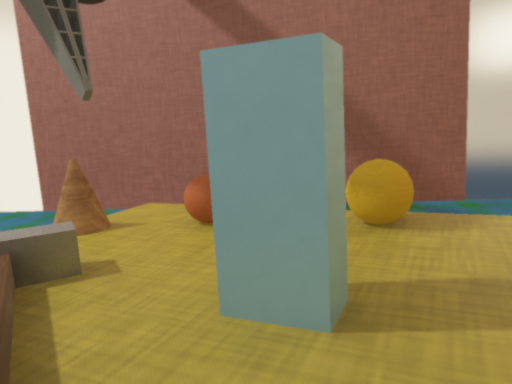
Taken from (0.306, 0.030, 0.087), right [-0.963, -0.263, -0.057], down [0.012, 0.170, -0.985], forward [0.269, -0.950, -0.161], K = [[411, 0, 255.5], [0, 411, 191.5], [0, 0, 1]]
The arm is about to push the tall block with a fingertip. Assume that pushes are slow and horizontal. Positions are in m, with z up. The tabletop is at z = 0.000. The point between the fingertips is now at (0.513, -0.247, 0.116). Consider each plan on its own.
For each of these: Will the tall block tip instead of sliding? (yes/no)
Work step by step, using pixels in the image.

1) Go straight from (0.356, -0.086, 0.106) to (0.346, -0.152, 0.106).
Center of mass: (279, 184)
Path: (189, 62) to (273, 79)
The push is 0.106 m up, and the edge of the base is 0.017 m past the center of mass.
Tipping takes table friction over about 0.2, and most tables have more.
Answer: yes

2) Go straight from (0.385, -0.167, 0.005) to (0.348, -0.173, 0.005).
Center of mass: (279, 184)
Path: (219, 280) to (287, 279)
The push is 0.005 m up, and the edge of the base is 0.027 m past the center of mass.
Tipping takes table friction over about 5.4, and most tables have less.
Answer: no
